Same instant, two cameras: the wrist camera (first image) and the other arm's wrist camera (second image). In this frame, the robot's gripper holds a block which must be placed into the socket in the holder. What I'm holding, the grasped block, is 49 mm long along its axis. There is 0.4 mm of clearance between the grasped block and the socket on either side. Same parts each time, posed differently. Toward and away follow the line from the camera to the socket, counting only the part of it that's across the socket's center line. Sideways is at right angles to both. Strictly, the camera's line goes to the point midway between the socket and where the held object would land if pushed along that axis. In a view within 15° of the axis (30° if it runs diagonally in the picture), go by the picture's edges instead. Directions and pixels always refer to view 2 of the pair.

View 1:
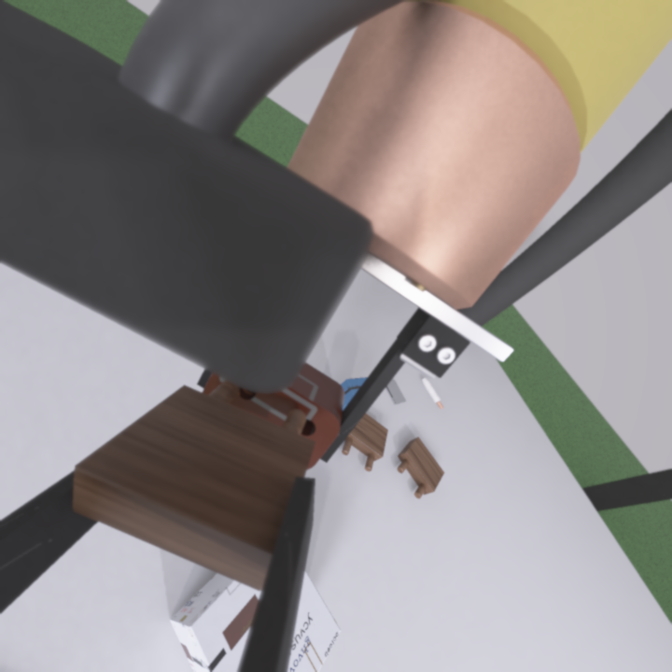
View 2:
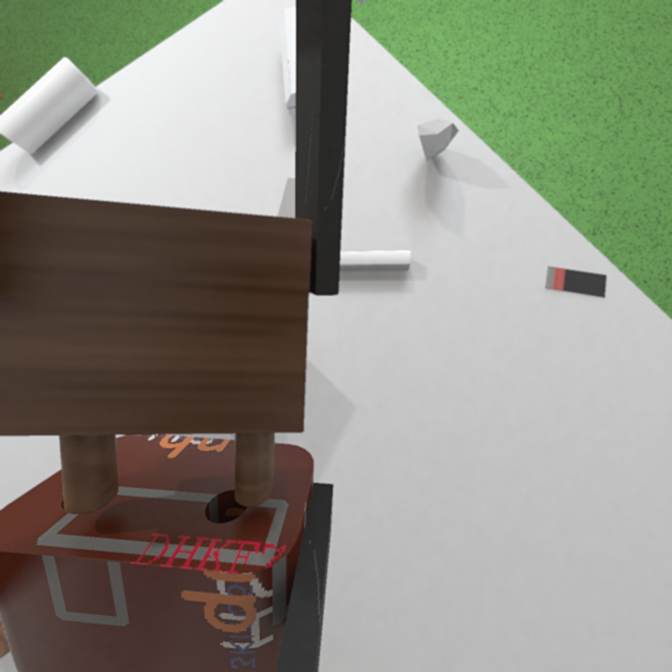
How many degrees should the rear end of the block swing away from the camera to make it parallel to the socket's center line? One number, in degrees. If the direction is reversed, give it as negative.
-4
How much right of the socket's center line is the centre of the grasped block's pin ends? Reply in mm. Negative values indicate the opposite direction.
3
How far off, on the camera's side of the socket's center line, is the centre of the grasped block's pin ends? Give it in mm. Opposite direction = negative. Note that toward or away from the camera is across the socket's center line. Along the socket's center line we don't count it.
5
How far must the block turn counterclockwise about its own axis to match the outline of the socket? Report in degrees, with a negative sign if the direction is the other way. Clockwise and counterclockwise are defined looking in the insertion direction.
-10
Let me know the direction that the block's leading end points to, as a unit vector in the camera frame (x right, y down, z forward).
[-0.05, 0.99, 0.12]
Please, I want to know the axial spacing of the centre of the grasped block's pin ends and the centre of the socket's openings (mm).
3 mm

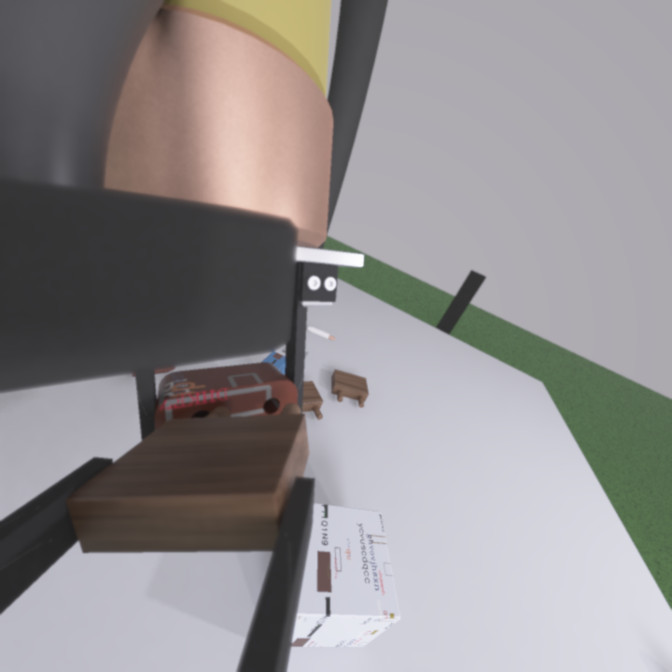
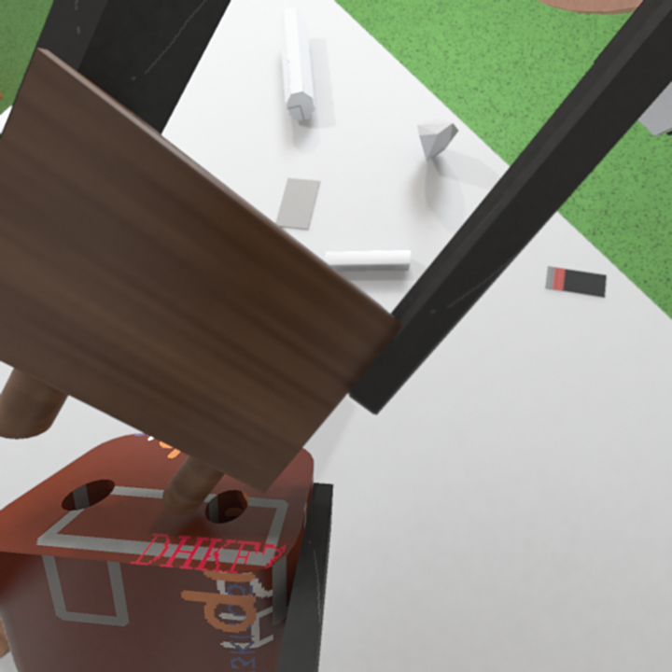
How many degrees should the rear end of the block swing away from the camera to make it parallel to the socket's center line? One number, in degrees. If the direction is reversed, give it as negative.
25
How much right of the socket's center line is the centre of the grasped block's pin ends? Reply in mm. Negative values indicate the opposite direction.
-6
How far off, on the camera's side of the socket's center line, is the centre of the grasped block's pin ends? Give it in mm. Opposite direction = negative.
0
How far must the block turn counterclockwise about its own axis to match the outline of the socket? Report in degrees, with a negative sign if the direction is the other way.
-8
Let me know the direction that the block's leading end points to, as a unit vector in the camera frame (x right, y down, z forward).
[-0.60, 0.77, 0.19]
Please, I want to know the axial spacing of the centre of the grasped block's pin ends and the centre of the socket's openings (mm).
11 mm
